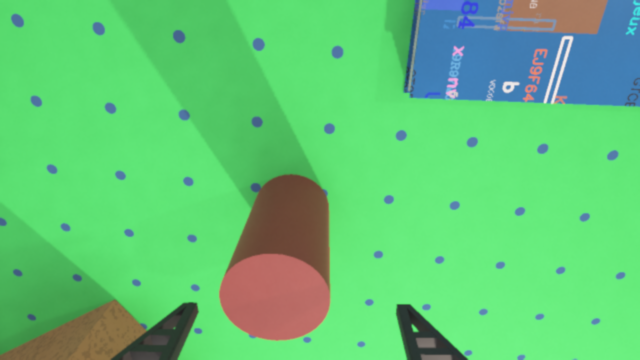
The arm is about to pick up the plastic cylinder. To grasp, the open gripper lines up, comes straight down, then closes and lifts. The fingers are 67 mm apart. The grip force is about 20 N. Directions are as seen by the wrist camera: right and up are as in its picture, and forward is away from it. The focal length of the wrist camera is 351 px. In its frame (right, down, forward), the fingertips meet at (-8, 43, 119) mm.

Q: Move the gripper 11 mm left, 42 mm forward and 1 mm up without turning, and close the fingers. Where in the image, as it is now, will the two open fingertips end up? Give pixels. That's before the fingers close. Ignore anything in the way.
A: (205, 272) and (351, 273)

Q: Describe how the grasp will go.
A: It's held firmly, and lifts cleanly.

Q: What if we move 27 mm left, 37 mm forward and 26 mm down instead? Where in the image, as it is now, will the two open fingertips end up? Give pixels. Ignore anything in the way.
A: (166, 336) and (317, 338)

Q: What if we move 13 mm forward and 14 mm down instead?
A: (210, 331) and (388, 333)
